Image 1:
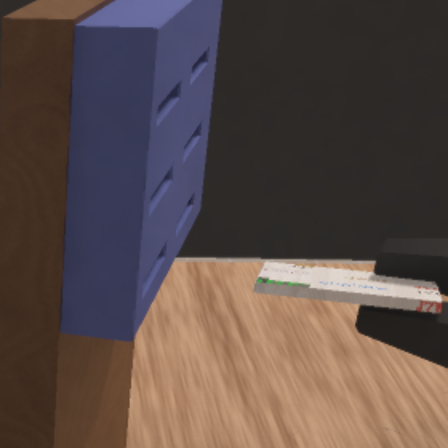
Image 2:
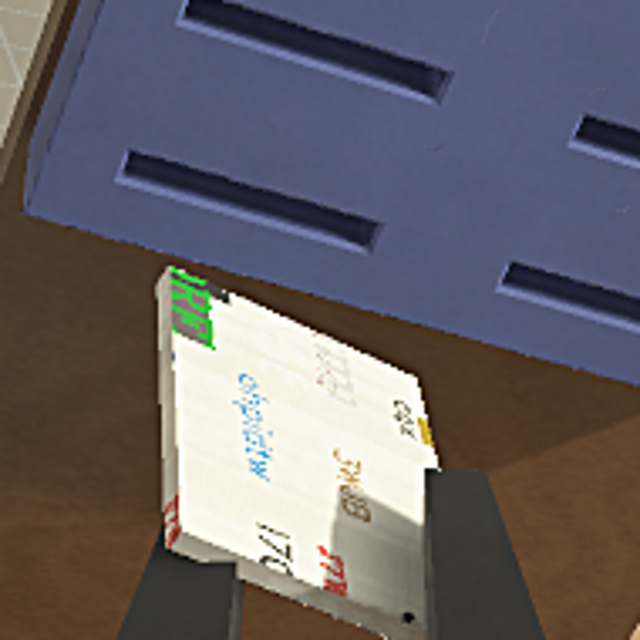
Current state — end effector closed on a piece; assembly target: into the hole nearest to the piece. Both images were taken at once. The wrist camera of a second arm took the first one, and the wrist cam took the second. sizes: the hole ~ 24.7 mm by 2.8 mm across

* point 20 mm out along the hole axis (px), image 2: (267, 324)

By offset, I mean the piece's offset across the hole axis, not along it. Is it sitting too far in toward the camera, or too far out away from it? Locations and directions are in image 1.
Too far out away from it
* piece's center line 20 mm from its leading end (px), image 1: (368, 287)
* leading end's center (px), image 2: (289, 330)
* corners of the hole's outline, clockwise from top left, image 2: (130, 153), (379, 225), (367, 250), (120, 179)

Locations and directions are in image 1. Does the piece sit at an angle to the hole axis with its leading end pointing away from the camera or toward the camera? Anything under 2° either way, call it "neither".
neither
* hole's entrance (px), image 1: (155, 268)
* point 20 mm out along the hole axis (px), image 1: (257, 279)
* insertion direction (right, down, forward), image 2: [-0.08, -0.43, 0.90]

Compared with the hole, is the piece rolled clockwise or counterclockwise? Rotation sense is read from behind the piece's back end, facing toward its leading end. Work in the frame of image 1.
clockwise
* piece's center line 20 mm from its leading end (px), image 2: (312, 486)
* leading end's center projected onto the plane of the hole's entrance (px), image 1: (156, 265)
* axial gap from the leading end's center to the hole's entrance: 20.1 mm
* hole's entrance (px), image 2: (251, 202)

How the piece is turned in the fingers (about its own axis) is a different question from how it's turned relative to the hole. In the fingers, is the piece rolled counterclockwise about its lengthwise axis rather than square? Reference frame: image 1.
no
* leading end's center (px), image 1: (259, 276)
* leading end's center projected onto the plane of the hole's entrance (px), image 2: (270, 208)

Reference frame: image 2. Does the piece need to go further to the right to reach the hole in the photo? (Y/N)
N

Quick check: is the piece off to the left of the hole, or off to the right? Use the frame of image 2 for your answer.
It's off to the right.
